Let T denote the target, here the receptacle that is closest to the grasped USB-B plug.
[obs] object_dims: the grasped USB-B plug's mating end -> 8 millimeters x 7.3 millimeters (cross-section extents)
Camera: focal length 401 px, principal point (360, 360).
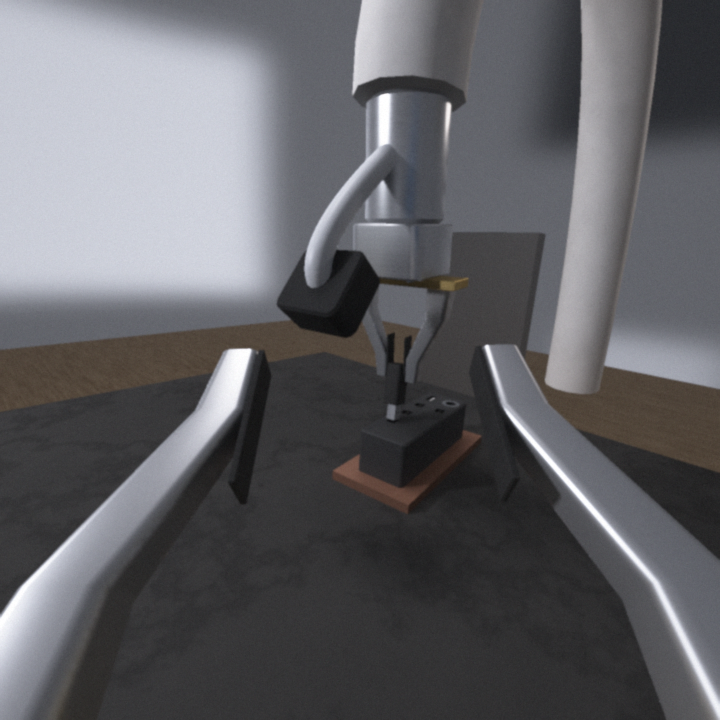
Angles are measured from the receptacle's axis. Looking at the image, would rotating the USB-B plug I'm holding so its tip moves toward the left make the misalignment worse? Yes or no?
Yes
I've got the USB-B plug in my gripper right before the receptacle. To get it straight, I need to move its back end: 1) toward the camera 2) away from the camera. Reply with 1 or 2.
1
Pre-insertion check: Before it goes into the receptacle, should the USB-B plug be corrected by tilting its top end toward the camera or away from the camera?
Its top end should be tilted 9° toward the camera.
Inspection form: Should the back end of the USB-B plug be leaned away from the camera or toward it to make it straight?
The back end should be leaned 9° toward the camera.
